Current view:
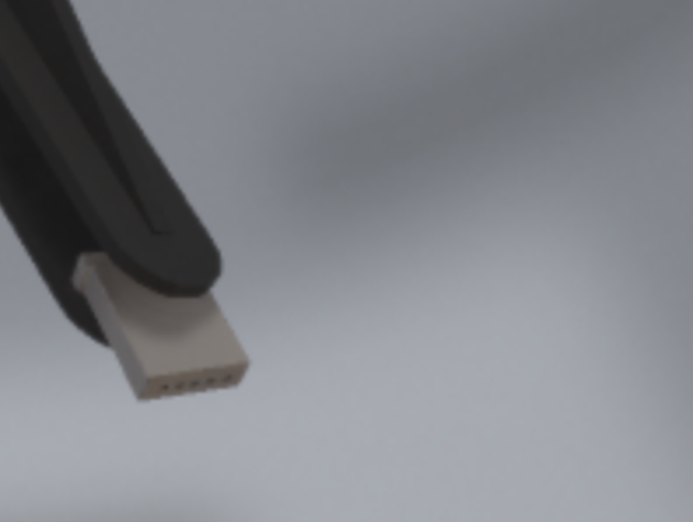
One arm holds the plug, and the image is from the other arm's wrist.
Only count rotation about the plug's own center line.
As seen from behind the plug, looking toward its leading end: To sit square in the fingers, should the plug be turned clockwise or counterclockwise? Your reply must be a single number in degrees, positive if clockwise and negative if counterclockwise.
-17.8

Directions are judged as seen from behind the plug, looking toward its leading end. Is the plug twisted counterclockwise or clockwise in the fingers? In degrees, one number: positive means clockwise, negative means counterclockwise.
+17.8

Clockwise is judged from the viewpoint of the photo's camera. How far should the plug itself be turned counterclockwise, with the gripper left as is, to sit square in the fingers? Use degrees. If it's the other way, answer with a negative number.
-17.8

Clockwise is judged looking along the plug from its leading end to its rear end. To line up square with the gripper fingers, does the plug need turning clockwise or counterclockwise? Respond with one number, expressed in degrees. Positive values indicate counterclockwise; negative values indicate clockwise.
-17.8
